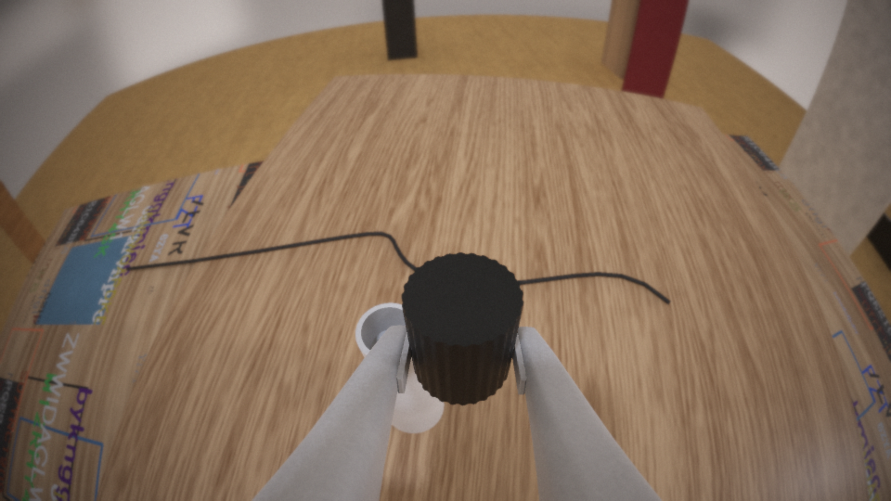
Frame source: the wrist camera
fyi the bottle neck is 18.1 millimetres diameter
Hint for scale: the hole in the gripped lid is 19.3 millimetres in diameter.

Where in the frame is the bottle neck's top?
(387, 330)
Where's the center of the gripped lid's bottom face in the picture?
(461, 362)
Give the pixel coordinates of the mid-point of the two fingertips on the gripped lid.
(462, 332)
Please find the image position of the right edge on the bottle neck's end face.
(420, 324)
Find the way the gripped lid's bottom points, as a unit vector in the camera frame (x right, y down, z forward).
[0.01, 0.74, 0.67]
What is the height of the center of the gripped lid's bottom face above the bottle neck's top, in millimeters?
3 mm
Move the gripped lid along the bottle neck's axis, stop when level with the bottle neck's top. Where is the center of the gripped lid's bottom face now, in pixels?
(461, 366)
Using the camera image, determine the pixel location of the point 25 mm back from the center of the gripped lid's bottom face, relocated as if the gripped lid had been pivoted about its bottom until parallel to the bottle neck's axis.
(462, 309)
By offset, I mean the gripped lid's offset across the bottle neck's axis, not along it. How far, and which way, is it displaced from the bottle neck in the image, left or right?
17 mm right
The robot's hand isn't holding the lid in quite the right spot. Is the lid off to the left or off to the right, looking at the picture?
It's off to the right.
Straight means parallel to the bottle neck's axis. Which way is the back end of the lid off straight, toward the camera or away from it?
Away from the camera, by 6.2°.
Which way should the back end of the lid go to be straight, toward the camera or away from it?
Toward the camera, by 6.2°.
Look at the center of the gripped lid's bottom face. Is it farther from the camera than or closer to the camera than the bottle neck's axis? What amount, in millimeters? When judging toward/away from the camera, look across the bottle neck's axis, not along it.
Closer, 14 mm
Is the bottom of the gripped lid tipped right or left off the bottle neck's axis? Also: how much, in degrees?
Left, 1.4°
